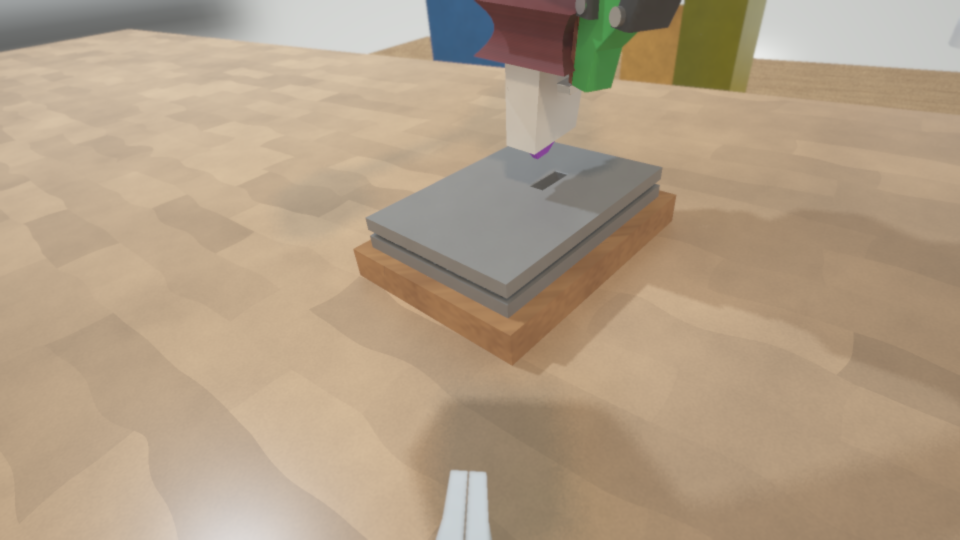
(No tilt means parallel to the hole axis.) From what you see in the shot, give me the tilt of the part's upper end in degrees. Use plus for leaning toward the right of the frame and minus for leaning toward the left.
5°
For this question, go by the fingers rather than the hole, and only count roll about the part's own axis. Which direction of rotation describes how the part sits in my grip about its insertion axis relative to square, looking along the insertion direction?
Counterclockwise
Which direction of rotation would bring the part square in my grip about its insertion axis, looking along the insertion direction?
Clockwise
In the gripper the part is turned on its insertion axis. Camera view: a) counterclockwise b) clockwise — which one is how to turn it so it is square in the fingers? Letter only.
b
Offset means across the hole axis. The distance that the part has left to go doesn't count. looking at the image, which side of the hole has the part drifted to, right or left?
left
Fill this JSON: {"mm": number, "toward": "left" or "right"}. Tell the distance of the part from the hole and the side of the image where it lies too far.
{"mm": 3, "toward": "left"}
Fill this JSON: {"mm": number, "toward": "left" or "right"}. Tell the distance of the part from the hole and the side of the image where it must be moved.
{"mm": 3, "toward": "right"}
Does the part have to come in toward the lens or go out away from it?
out
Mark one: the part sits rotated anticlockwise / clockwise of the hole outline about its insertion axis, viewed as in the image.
anticlockwise
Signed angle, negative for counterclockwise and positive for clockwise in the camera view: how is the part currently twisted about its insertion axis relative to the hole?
-5°
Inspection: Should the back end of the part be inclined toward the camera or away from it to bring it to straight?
The back end should be inclined 4° away from the camera.
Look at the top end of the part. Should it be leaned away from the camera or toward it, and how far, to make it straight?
Away from the camera, 4 degrees
